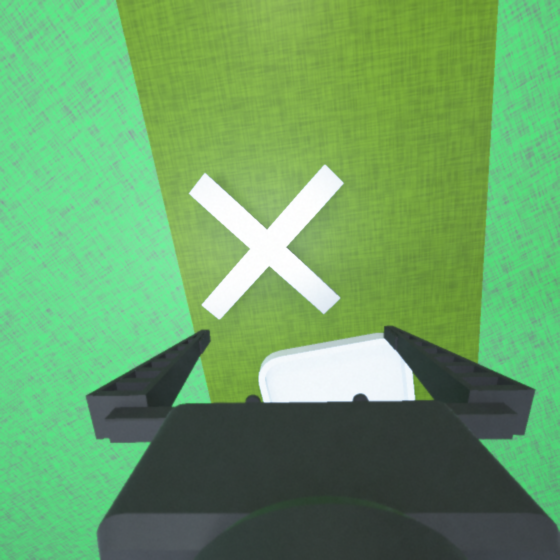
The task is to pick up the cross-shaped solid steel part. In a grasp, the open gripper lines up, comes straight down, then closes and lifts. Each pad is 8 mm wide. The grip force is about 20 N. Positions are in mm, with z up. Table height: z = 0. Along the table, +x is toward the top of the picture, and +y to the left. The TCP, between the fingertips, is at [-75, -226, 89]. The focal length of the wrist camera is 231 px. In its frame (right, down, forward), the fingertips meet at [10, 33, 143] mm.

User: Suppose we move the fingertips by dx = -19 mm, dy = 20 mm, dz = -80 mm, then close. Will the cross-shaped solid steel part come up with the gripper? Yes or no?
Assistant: No

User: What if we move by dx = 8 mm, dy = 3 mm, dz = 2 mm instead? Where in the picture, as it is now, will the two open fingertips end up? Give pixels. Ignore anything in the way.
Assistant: [202, 324] and [380, 320]

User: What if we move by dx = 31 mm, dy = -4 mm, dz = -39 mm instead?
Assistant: [228, 274] and [371, 271]
